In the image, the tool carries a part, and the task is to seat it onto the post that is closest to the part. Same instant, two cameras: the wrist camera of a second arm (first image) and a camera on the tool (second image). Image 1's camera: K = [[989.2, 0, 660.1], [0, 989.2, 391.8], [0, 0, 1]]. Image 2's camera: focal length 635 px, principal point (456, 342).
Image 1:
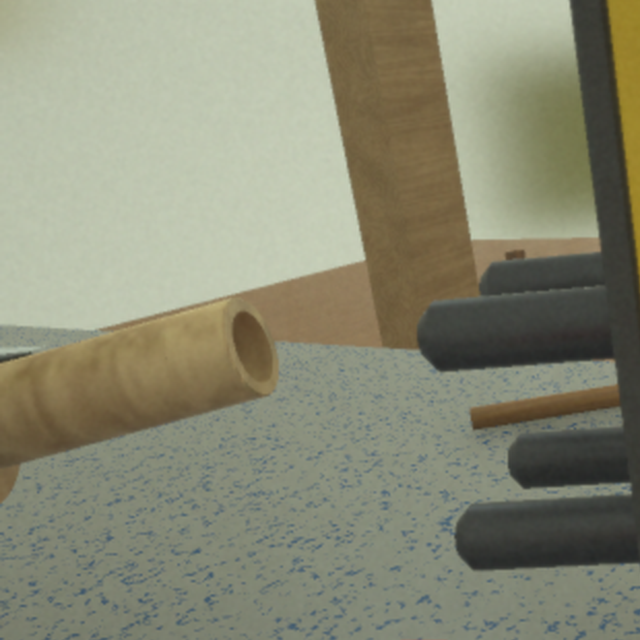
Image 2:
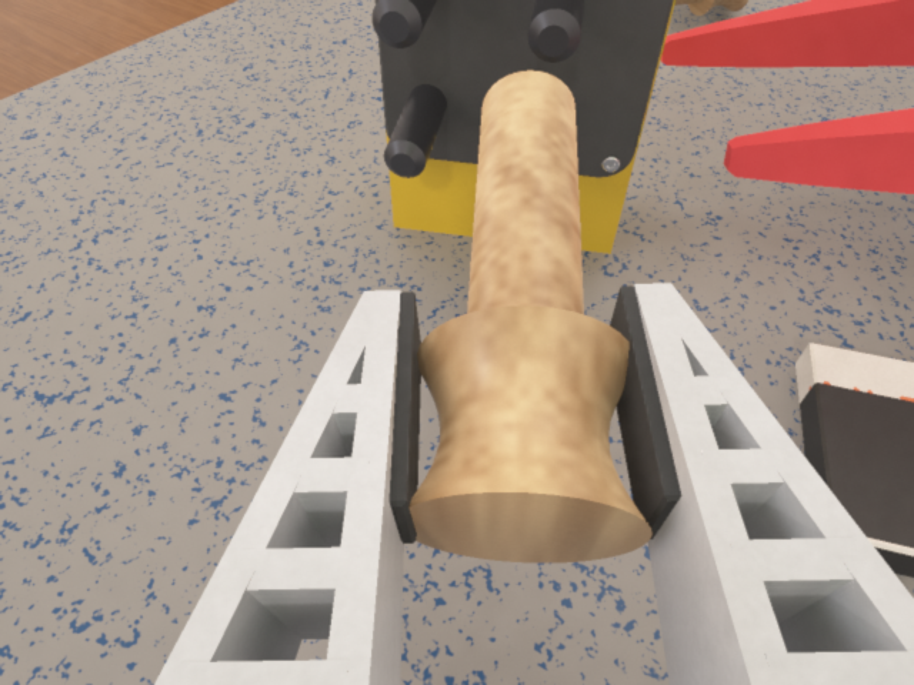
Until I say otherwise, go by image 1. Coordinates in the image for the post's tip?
(424, 337)

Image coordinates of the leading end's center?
(253, 346)

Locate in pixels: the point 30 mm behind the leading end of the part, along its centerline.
(57, 401)

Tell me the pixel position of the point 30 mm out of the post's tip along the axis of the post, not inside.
(218, 354)

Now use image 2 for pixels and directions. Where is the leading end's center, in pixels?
(528, 110)

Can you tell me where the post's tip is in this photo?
(553, 41)

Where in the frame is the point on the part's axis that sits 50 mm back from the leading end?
(523, 395)

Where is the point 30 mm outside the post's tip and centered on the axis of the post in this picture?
(538, 127)

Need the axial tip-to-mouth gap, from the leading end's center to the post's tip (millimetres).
26 mm

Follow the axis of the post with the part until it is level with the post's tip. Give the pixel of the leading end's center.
(542, 38)

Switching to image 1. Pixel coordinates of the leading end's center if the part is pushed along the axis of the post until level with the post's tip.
(429, 332)

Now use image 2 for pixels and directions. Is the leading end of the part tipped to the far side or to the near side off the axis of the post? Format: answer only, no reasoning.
Near side

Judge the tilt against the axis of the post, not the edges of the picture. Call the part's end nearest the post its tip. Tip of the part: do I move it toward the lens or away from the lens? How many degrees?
Away from the lens, 9°

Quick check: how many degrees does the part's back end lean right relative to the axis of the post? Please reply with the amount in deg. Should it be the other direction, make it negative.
+7

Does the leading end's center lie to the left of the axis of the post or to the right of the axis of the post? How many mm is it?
Left, 2 mm

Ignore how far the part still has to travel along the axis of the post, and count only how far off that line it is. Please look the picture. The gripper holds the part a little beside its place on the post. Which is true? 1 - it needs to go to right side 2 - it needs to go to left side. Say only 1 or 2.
1
